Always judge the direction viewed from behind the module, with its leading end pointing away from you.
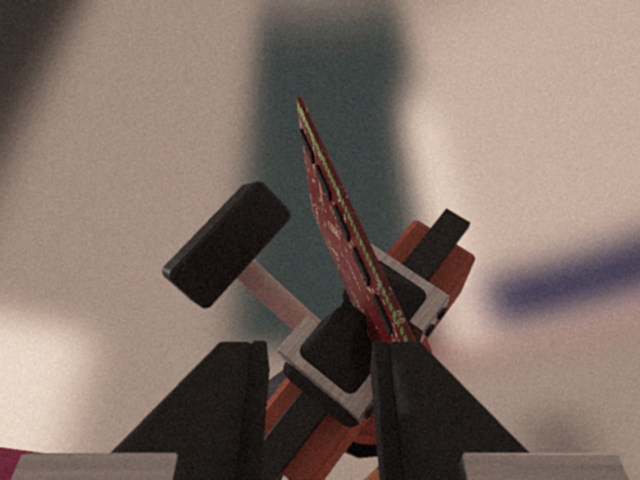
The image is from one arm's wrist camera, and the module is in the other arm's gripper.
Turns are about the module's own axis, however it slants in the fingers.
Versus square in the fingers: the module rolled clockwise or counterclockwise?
counterclockwise

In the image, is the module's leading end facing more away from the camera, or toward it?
toward

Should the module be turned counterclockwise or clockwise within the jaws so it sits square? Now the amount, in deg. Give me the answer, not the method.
30° clockwise
